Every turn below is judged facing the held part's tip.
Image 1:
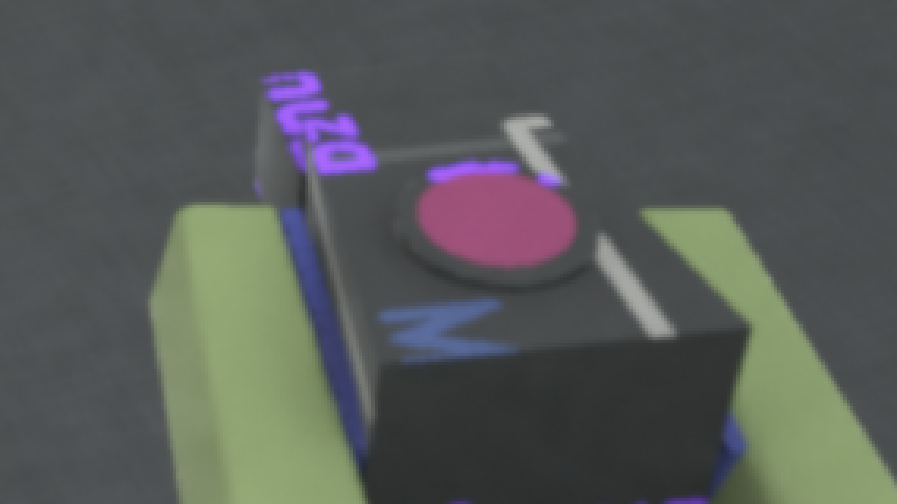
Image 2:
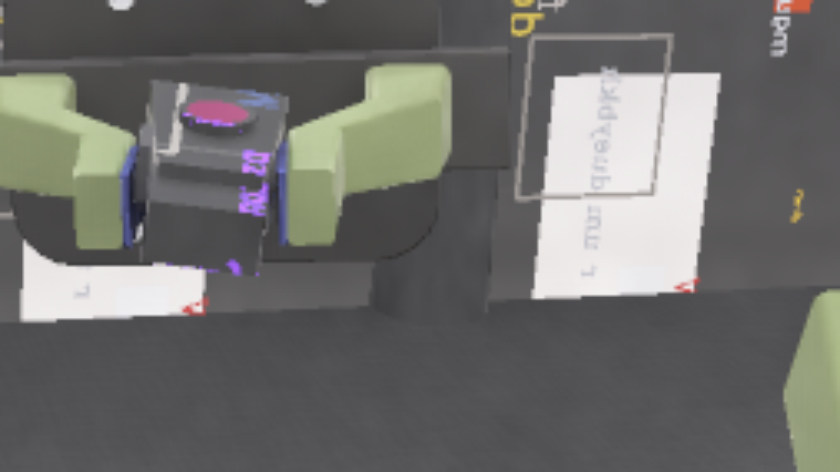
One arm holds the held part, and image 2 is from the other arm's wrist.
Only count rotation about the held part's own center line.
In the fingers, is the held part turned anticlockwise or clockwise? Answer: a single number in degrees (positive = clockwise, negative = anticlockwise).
9

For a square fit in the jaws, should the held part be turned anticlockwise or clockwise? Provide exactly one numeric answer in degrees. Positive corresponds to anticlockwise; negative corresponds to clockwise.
9

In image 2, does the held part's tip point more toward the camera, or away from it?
toward
